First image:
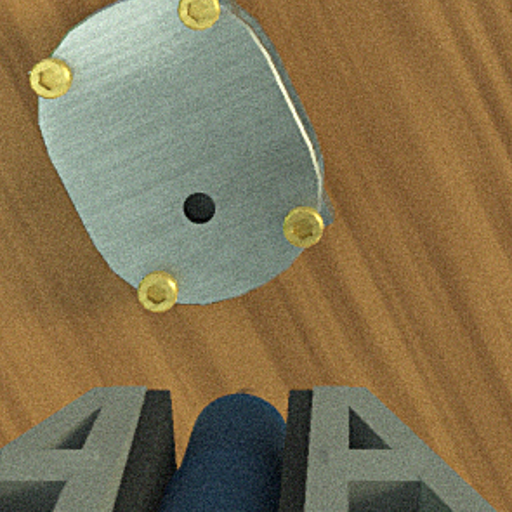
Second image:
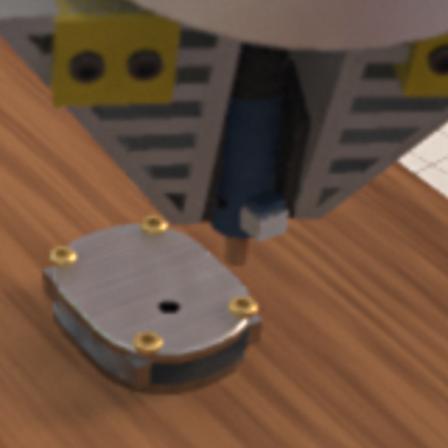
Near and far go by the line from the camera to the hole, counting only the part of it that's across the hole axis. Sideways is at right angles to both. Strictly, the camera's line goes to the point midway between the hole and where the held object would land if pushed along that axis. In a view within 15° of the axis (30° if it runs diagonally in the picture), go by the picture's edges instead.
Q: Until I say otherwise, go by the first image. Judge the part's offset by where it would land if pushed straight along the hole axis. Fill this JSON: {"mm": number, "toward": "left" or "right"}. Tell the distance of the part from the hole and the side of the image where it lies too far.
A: {"mm": 14, "toward": "right"}
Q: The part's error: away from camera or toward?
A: Away from the camera.
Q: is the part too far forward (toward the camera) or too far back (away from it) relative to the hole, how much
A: too far back, 12 mm
